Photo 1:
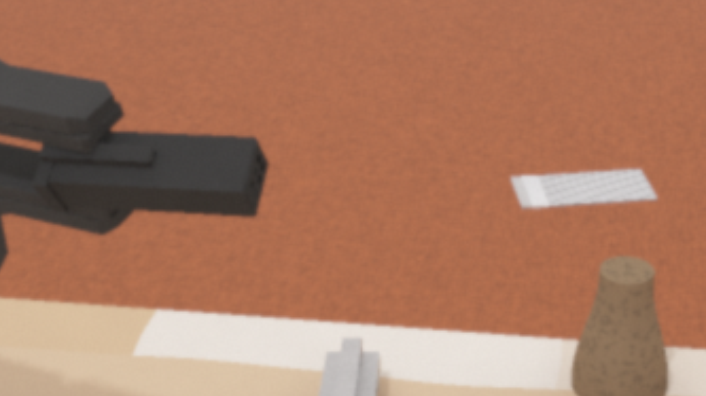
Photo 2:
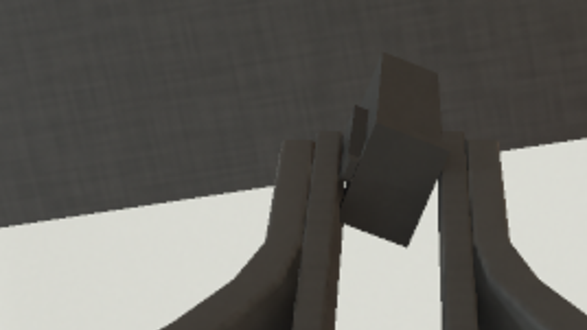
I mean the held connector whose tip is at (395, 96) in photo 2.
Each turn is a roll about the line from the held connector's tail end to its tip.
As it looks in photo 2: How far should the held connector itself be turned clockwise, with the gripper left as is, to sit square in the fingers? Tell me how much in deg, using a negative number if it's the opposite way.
-22

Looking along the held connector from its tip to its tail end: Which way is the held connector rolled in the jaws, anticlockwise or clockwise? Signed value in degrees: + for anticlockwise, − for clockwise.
22

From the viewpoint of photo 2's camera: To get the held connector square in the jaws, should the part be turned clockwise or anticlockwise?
Anticlockwise

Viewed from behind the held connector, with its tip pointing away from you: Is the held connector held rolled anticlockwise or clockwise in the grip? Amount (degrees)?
22 deg clockwise
